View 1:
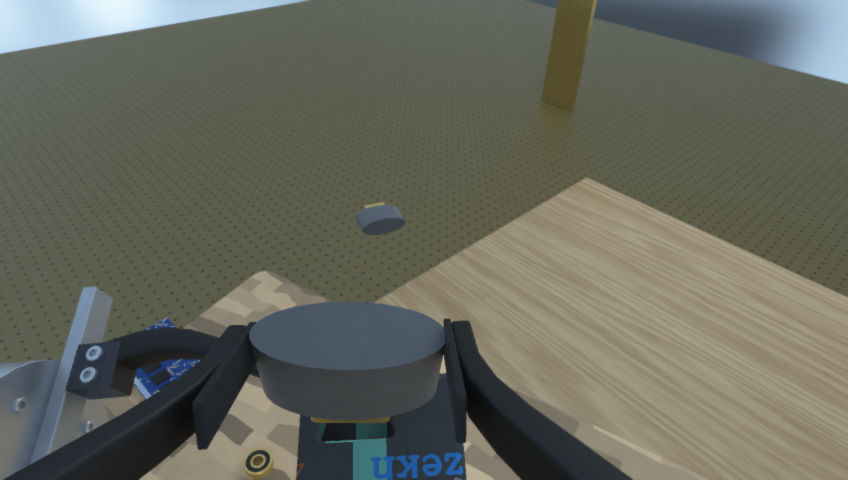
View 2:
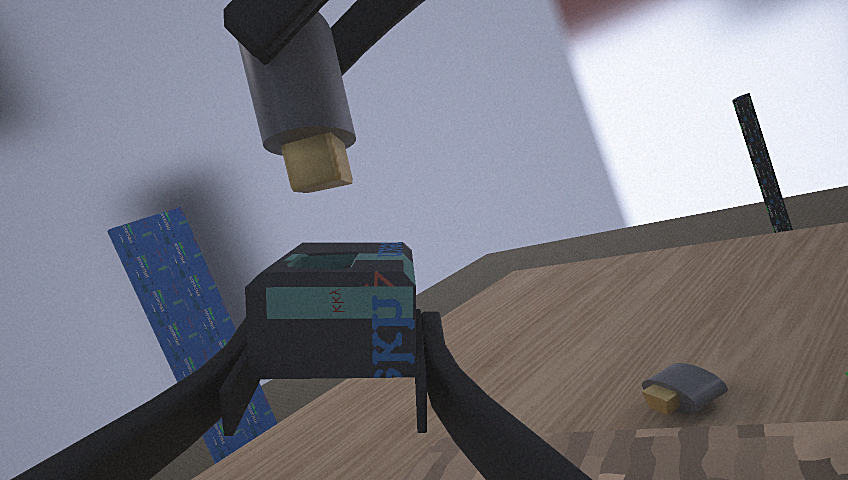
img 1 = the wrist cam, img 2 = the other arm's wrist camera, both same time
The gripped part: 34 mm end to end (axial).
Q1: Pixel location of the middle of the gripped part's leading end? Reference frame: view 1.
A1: [351, 404]
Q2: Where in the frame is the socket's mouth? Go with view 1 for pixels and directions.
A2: [356, 417]
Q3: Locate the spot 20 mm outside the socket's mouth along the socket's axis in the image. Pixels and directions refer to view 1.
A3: [350, 400]
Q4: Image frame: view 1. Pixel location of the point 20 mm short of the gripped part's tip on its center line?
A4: [350, 366]
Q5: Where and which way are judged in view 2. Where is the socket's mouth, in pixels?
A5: [324, 259]
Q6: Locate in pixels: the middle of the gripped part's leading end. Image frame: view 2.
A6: [323, 187]
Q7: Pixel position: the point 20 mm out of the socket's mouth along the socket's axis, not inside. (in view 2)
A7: [322, 171]
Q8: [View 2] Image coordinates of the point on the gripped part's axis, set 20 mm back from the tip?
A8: [302, 98]
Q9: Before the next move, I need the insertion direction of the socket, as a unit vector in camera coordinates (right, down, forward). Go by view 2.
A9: [0.00, 0.99, 0.13]
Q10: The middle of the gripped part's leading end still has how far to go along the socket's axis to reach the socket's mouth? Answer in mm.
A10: 16 mm
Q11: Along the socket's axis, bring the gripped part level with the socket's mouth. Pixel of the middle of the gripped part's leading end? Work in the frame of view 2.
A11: [325, 259]
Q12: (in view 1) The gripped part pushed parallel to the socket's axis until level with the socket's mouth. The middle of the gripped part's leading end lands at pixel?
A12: [356, 417]
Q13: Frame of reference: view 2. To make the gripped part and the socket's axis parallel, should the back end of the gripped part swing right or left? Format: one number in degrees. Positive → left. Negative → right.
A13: -12
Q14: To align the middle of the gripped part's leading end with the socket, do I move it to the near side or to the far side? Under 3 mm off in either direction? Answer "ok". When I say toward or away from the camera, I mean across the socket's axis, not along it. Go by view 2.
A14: ok
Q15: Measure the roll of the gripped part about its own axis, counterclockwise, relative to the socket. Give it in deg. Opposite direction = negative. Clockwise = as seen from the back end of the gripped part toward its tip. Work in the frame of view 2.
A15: -2
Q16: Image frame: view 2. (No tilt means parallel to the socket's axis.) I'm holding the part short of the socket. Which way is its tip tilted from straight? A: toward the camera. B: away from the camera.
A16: A
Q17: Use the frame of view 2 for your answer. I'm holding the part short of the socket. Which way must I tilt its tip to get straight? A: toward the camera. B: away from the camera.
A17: B
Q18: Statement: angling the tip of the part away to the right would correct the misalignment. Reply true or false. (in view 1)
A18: true
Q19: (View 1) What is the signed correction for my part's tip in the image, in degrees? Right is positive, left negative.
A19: 3°
